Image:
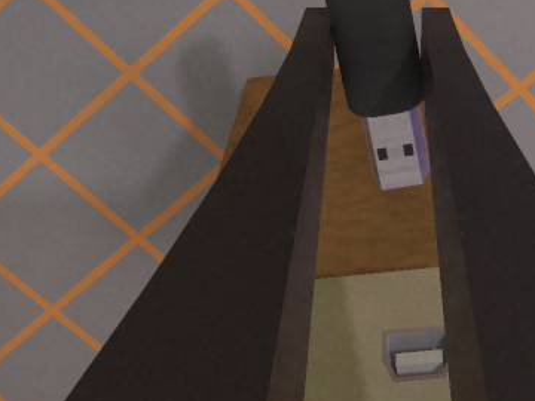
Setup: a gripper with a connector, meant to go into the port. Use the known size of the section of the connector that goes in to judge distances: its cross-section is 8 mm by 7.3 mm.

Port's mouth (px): [418, 352]
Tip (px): [401, 173]
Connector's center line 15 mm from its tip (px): [383, 77]
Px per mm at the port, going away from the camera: 5.6
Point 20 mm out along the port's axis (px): [402, 230]
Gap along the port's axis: 22.9 mm
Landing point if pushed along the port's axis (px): [418, 307]

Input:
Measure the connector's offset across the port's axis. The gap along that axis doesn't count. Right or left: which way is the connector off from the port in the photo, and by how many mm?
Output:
Right, 0.8 mm

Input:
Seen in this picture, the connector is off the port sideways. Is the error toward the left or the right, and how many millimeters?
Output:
Toward the right, 0.8 mm

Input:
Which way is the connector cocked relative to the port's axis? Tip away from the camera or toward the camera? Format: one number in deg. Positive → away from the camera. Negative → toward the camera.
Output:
-1

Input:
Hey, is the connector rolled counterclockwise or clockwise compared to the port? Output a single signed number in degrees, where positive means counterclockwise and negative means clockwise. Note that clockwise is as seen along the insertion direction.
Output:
0

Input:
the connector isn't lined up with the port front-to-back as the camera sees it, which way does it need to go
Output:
forward, toward the camera

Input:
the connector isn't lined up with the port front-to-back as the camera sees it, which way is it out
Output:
back, away from the camera
